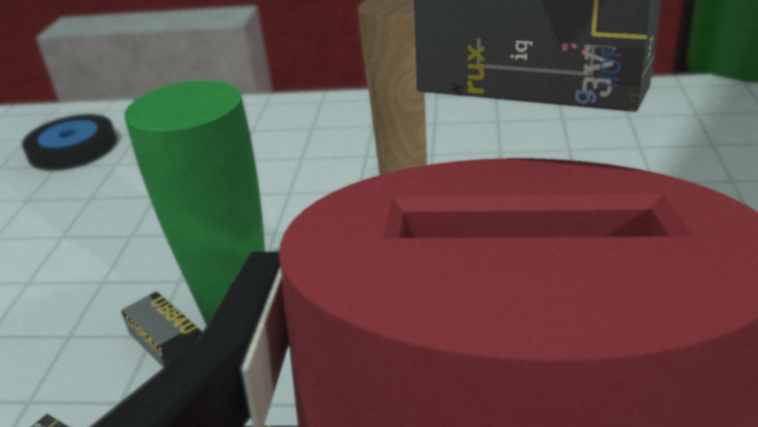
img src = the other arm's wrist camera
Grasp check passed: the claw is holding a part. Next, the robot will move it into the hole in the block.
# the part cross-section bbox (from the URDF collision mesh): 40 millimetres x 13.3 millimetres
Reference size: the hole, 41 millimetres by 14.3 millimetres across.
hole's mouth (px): [529, 214]
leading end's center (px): [531, 90]
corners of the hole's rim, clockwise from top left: [403, 200], [653, 198], [675, 231], [397, 233]
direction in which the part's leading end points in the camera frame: [0.06, 0.87, 0.50]
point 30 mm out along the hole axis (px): [536, 17]

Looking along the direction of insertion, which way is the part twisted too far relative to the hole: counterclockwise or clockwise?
clockwise

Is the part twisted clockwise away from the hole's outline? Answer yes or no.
Yes

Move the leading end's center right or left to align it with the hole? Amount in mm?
right, 1 mm

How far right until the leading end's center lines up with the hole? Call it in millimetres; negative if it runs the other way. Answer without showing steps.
1

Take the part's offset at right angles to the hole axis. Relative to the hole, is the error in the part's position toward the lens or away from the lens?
Away from the lens

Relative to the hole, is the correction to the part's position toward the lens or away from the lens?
Toward the lens

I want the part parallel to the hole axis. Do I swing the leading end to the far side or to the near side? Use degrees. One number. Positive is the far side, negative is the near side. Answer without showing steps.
-6

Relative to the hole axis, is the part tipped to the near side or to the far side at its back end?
near side
